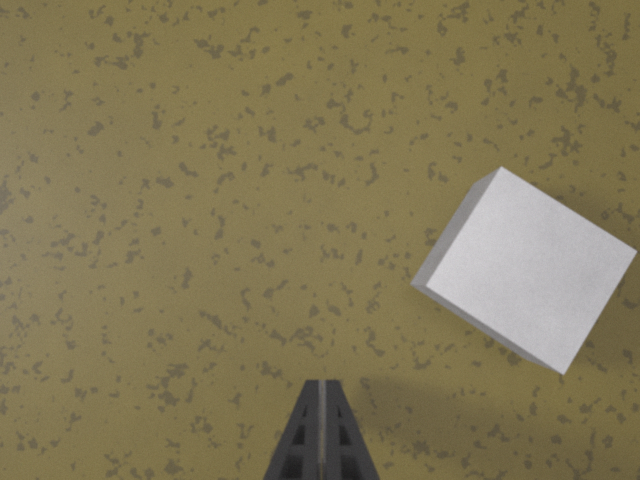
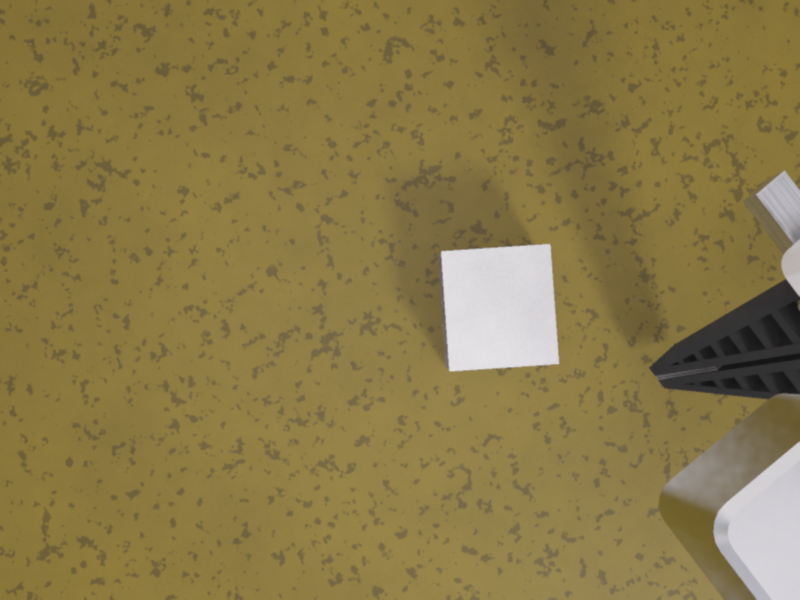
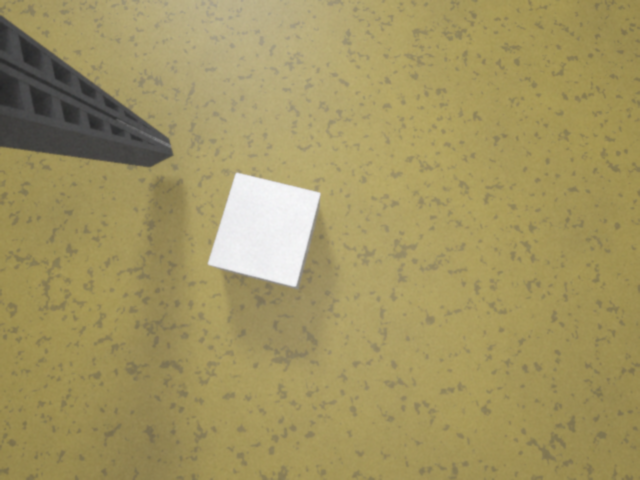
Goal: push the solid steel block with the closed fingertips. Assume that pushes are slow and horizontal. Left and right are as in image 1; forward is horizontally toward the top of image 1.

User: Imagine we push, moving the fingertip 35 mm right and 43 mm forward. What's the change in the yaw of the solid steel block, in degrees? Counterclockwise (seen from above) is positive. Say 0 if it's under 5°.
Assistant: -24

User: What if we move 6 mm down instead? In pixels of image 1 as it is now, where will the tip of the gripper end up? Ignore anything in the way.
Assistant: (322, 396)
